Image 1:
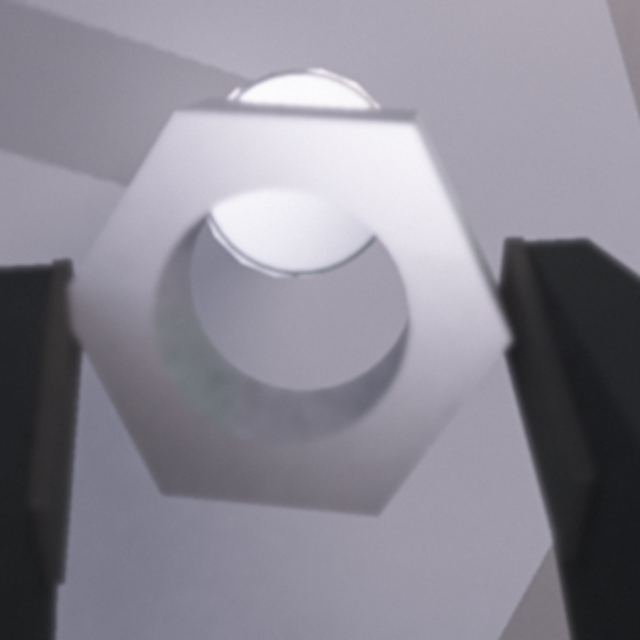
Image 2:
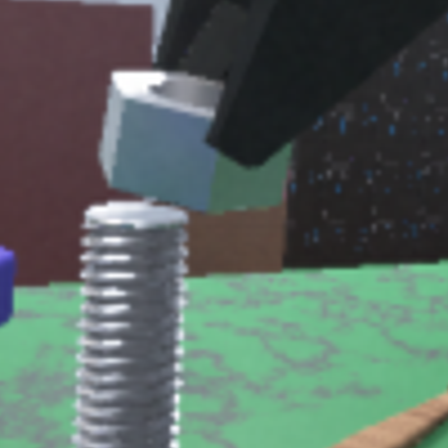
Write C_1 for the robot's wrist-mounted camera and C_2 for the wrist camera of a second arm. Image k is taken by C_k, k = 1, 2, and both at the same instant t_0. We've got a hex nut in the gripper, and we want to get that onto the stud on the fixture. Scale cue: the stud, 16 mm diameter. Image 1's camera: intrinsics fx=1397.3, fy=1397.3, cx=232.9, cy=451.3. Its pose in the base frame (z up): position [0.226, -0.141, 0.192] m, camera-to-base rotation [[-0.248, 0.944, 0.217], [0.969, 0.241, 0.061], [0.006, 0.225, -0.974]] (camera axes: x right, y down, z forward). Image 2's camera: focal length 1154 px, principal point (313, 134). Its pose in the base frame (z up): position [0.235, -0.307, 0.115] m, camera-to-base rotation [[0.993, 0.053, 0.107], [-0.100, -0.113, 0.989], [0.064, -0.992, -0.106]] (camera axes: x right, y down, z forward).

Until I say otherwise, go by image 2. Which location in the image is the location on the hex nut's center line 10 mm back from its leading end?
(199, 119)
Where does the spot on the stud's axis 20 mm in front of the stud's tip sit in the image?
(143, 79)
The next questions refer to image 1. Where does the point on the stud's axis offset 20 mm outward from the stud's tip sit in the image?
(317, 185)
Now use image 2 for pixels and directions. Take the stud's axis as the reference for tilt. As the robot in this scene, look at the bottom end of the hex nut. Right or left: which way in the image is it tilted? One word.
left
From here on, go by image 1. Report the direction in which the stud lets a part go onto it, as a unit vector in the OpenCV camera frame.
[-0.01, -0.23, 0.97]
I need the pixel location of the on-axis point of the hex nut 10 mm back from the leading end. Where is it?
(286, 309)
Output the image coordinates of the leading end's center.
(301, 281)
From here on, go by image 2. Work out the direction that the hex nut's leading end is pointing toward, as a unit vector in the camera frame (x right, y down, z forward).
[-0.20, 0.96, 0.22]
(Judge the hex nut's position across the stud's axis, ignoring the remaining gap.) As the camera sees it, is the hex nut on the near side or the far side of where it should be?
the far side
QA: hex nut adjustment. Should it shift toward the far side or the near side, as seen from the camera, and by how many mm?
Near side, 2 mm
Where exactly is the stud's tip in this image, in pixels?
(137, 212)
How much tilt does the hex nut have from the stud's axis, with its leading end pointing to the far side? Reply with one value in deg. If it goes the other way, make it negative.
7.5
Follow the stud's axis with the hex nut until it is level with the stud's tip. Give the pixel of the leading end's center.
(186, 212)
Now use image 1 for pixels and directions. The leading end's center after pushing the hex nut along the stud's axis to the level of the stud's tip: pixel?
(298, 274)
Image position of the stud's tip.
(300, 175)
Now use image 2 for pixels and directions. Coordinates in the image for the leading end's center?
(188, 182)
